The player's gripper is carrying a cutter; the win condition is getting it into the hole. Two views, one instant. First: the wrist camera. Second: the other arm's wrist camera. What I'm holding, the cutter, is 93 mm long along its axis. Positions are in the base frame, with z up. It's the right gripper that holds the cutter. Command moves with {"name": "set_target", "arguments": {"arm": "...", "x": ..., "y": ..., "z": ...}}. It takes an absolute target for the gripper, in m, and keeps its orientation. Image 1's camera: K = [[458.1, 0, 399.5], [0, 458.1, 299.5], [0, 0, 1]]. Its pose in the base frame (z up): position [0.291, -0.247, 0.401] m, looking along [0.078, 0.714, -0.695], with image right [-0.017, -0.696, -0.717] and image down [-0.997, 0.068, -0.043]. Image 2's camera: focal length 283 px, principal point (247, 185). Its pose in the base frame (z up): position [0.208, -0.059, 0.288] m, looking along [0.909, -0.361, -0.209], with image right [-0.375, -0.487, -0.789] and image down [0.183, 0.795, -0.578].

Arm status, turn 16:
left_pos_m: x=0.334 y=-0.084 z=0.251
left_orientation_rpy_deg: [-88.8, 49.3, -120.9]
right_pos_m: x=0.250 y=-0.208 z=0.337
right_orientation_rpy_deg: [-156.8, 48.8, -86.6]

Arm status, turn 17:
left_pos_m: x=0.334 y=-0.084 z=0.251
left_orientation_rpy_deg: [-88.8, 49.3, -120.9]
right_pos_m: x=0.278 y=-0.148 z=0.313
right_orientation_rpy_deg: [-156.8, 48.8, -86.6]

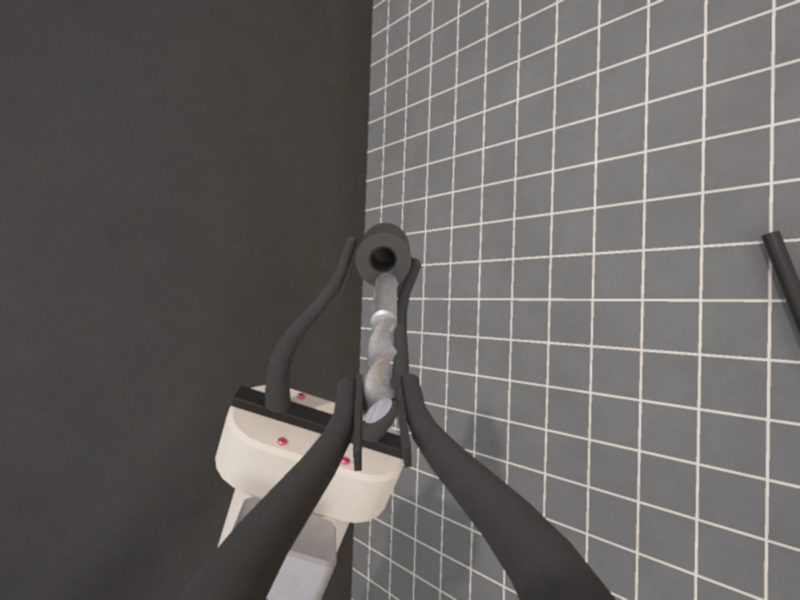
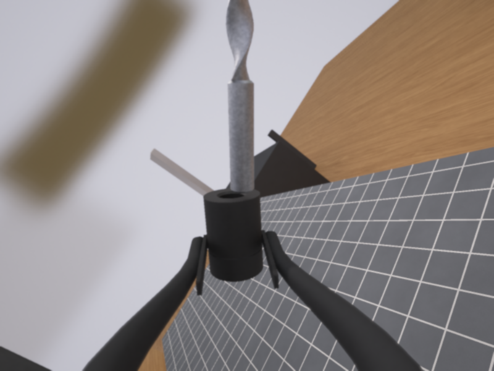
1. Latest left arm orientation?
[-88.8, 49.3, -120.9]

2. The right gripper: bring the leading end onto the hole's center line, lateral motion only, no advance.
{"name": "set_target", "arguments": {"arm": "right", "x": 0.287, "y": -0.149, "z": 0.316}}
